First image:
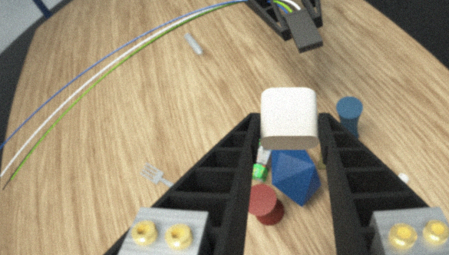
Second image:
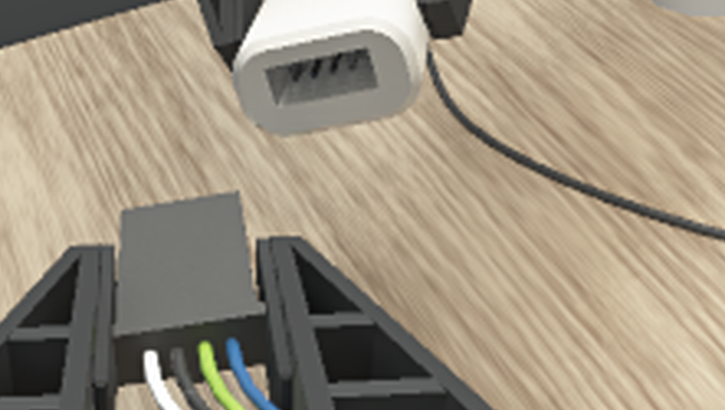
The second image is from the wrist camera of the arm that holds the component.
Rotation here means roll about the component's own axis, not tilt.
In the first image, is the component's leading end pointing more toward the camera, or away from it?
Toward
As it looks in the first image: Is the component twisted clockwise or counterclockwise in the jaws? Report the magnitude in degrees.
7° clockwise
